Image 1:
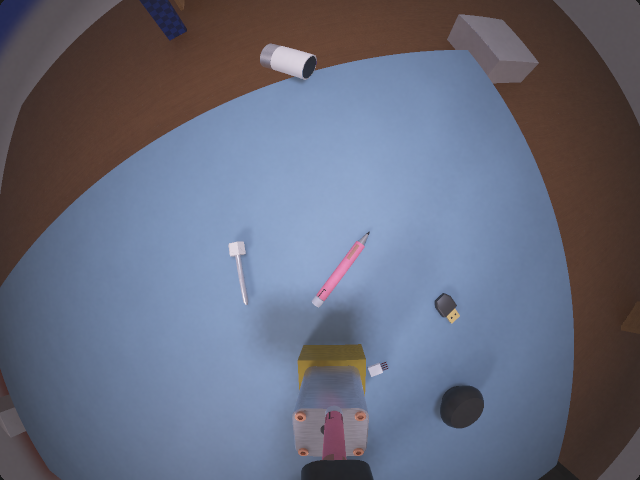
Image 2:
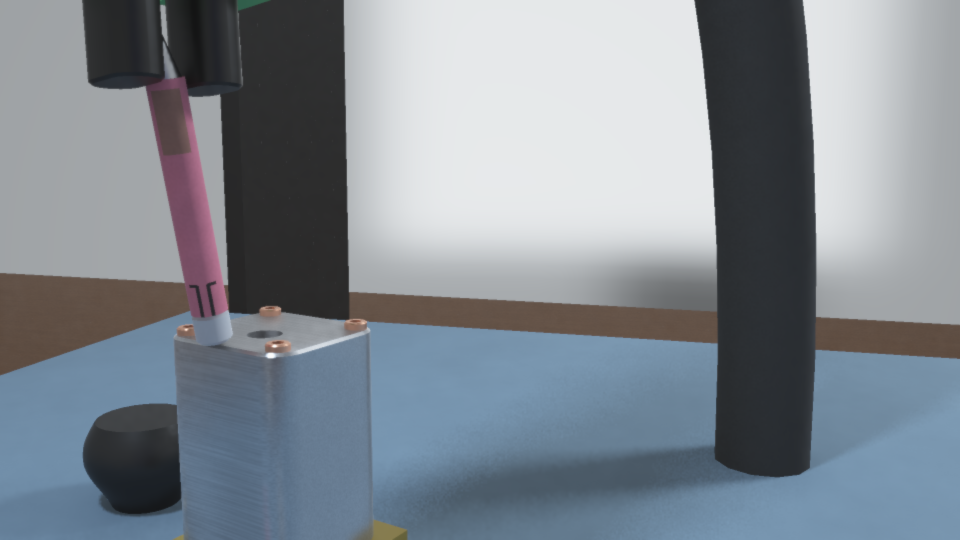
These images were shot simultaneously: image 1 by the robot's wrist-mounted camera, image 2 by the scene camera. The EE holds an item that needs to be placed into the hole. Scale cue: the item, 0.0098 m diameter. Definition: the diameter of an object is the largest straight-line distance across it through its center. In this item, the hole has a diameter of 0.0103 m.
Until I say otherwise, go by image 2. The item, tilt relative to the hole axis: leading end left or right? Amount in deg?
7° right

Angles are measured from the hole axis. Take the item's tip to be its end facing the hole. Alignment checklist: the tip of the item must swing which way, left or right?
left

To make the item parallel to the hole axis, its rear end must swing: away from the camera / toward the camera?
away

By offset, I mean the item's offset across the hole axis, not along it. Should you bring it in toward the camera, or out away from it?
Out away from it

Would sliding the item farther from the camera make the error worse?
No

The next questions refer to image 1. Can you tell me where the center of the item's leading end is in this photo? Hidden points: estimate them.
(333, 412)

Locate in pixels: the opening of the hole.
(328, 429)

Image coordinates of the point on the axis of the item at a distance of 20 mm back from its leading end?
(334, 427)

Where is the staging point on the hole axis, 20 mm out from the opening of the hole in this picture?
(327, 450)

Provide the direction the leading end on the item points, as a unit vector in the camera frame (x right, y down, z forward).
[0.05, 0.25, 0.97]

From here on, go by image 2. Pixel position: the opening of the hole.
(264, 334)

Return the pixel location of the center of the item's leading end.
(215, 340)

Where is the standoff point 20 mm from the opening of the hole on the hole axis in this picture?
(262, 266)

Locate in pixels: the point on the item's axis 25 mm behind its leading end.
(198, 253)

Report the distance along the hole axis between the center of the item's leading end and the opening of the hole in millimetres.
0.8 mm

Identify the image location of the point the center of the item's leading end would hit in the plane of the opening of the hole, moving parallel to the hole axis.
(215, 343)

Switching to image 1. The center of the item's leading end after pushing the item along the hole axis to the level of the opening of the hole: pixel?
(333, 411)
